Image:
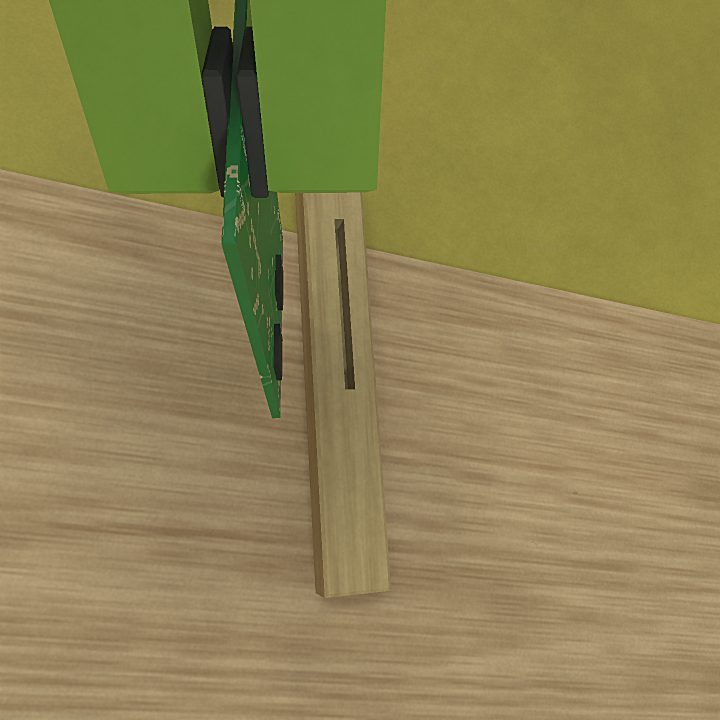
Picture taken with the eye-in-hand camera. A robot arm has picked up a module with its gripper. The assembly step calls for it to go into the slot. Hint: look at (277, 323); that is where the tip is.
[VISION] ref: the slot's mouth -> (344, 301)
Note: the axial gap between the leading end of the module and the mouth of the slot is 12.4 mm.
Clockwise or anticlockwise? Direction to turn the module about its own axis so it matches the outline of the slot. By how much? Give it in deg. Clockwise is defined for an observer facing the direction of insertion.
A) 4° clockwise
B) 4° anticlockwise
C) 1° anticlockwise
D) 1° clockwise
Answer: B
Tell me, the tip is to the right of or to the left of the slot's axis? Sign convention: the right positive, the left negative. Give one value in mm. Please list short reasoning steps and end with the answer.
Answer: Tip at (277, 323), slot at (344, 301)
Gap along the axis ≈ 12.4 mm
Pushed straight in, it lands at (268, 338)
Its miss has a component of 75.2 px to the left
Scale that way ≈ 4.37 px/mm
Offset = 75.2 / 4.37 = 17.2 mm
Answer: -17.2
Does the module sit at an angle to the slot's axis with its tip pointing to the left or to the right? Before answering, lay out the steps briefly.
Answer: Tip at (277, 323)
50 mm back along its center line: (248, 160)
If it were straight, that would be at (339, 222)
The difference has a component of 90.9 px to the left
At about 7.51 px/mm, that's 90.9 / 7.51 = 12.1 mm
Its top leans asin(12.1 / 50) = 14° that way, so its tip points to the right
Answer: Right
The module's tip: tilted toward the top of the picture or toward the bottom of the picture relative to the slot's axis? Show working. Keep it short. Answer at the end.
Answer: Tip at (277, 323)
50 mm back along its center line: (248, 160)
If it were straight, that would be at (339, 222)
The difference has a component of 57.4 px toward the top of the picture
At about 6.92 px/mm, that's 57.4 / 6.92 = 8.3 mm
Its top leans asin(8.3 / 50) = 10° that way, so its tip points toward the bottom of the picture
Answer: Down
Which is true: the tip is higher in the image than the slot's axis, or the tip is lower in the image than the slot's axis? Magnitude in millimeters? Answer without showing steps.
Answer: Lower, 10.0 mm
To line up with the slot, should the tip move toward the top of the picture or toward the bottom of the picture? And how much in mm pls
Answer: Up, 10.0 mm
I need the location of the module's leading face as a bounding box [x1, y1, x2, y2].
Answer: [272, 239, 283, 417]
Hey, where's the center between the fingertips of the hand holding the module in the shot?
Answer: (248, 173)
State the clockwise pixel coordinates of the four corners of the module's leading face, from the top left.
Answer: (275, 239), (283, 239), (280, 417), (272, 417)
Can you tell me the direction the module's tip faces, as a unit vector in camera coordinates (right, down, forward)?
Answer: [-0.03, 0.38, 0.92]
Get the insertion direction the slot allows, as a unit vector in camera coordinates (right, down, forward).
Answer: [-0.28, 0.22, 0.94]
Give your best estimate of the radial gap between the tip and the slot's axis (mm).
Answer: 19.9 mm
